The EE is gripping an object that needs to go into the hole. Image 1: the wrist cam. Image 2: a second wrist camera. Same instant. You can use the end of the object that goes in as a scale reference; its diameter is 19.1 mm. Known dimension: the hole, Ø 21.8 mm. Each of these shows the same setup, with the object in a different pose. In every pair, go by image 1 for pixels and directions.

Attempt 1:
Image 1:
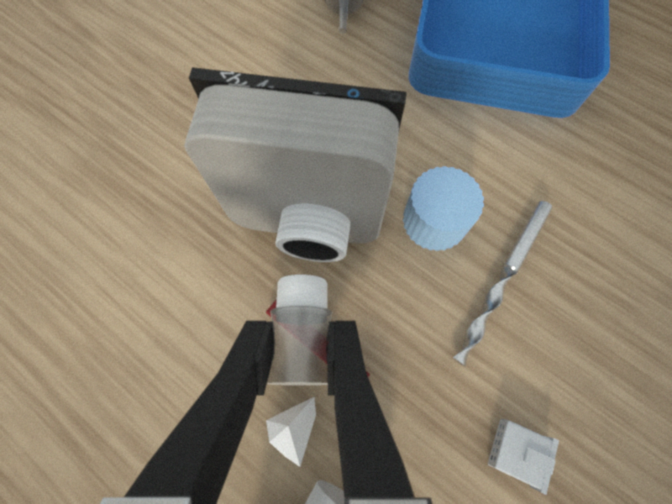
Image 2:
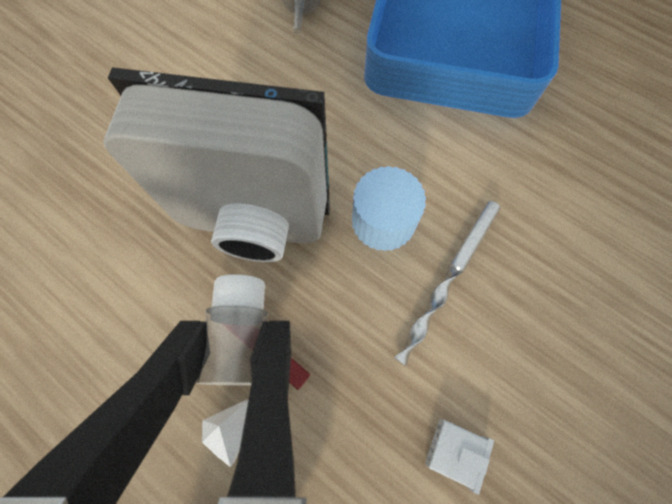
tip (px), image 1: [302, 281]
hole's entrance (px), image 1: [310, 250]
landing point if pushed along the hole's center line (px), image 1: [307, 255]
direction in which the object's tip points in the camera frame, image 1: [0.00, -0.93, 0.36]

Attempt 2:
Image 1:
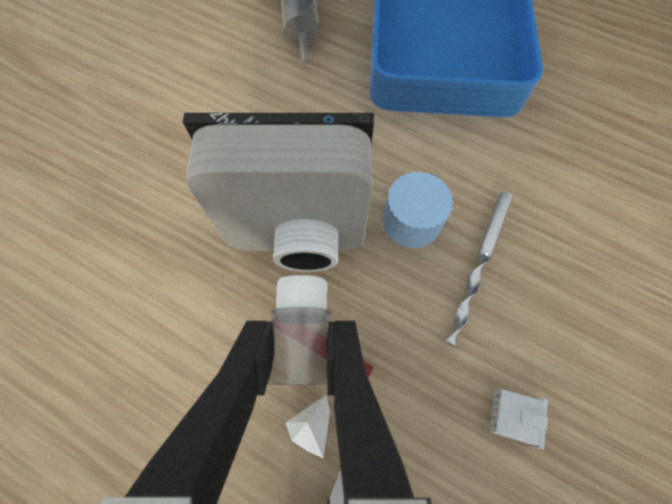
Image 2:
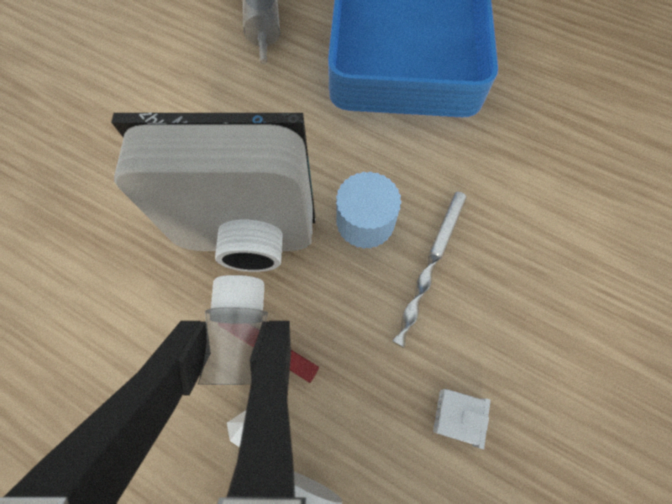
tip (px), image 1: [302, 281]
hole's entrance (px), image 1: [305, 261]
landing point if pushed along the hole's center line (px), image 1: [303, 252]
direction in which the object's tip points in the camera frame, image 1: [0.00, -0.95, 0.31]

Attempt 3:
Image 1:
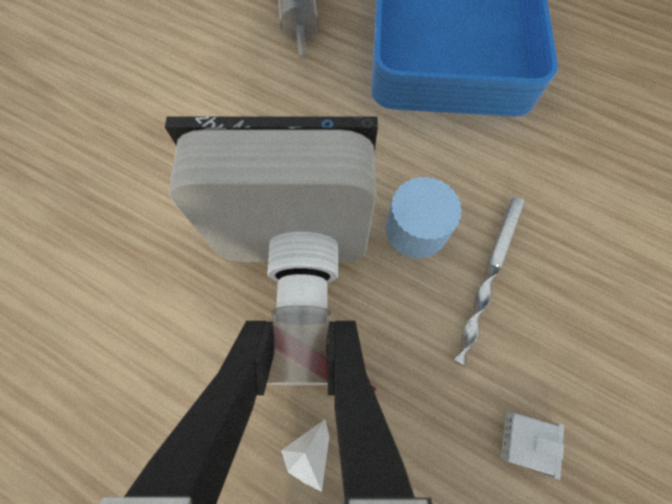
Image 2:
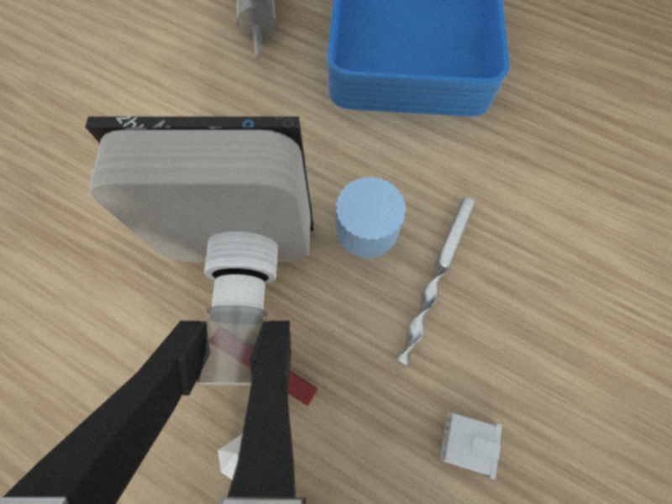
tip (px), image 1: [302, 281]
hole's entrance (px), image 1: [302, 276]
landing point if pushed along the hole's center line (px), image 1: [302, 276]
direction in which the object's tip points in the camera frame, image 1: [0.00, -0.93, 0.36]

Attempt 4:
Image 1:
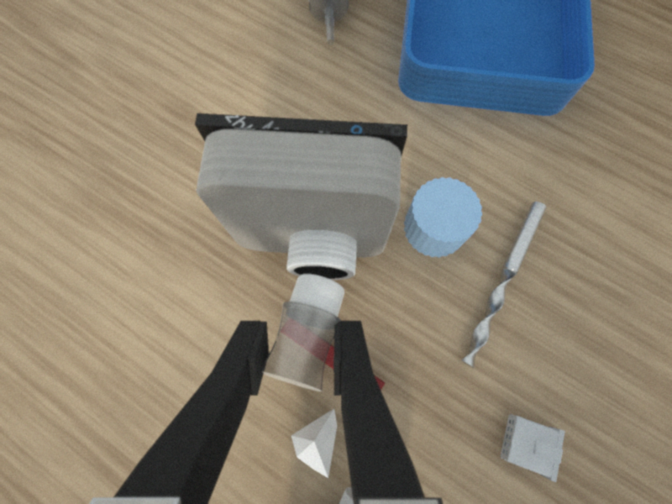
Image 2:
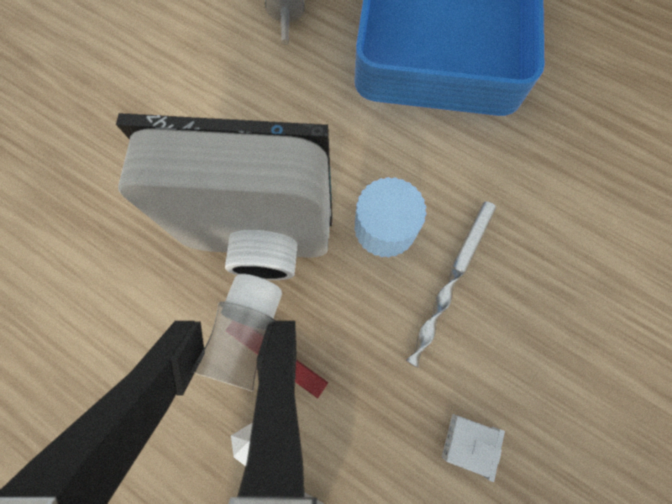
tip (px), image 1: [321, 284]
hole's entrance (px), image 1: [320, 272]
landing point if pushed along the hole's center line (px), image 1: [322, 271]
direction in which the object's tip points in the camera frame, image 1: [0.28, -0.88, 0.39]

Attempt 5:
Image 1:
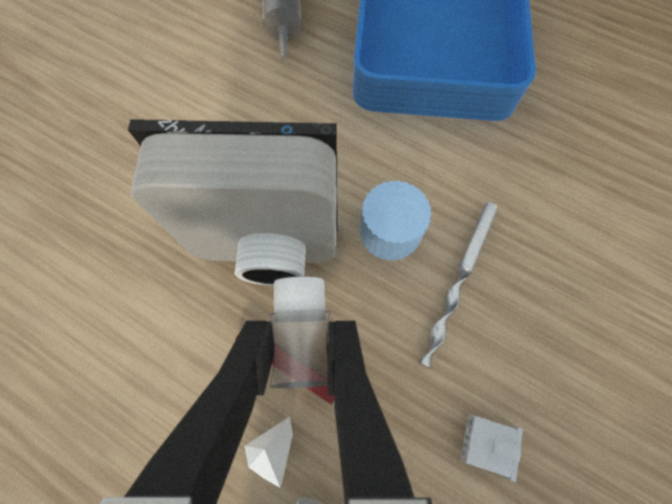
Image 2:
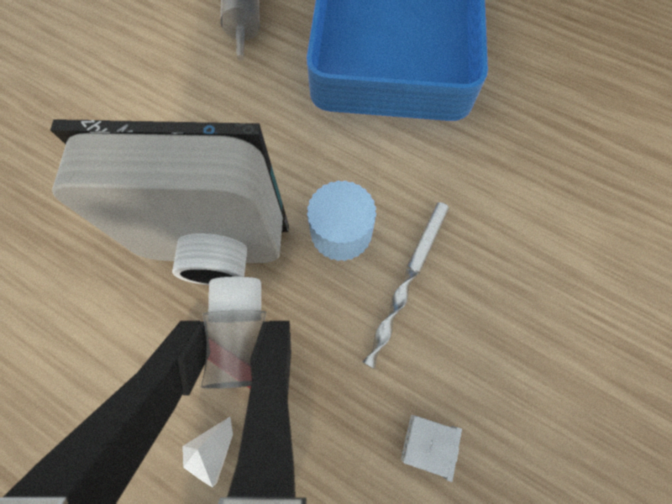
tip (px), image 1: [299, 280]
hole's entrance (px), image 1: [269, 277]
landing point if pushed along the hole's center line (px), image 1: [299, 273]
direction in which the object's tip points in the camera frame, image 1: [-0.05, -0.97, 0.23]

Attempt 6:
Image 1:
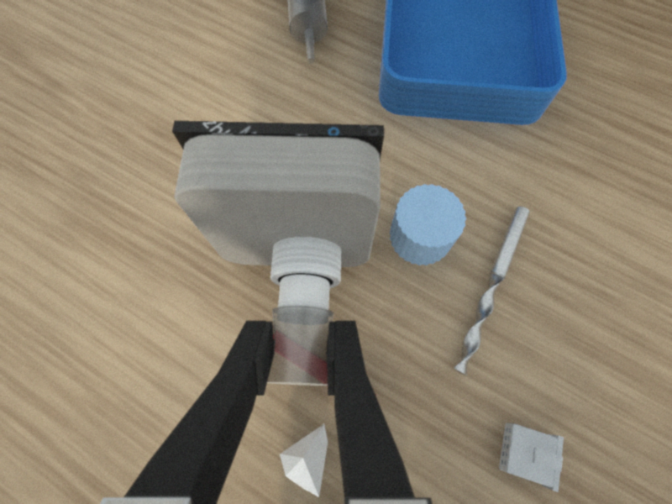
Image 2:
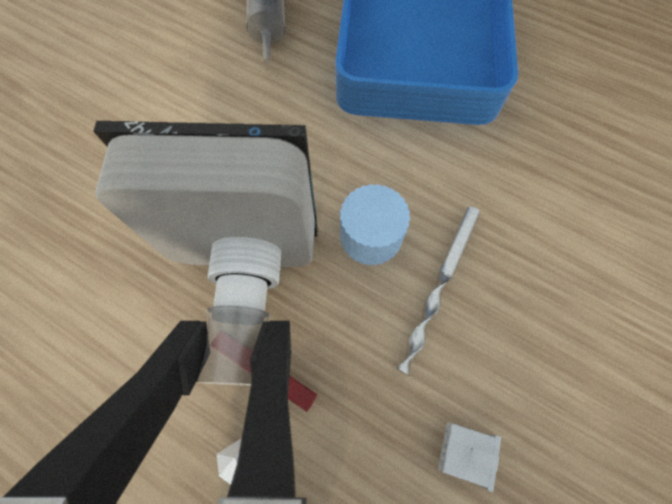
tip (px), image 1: [305, 281]
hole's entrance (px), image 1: [305, 281]
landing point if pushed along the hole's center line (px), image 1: [305, 280]
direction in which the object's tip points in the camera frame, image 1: [0.04, -0.93, 0.36]
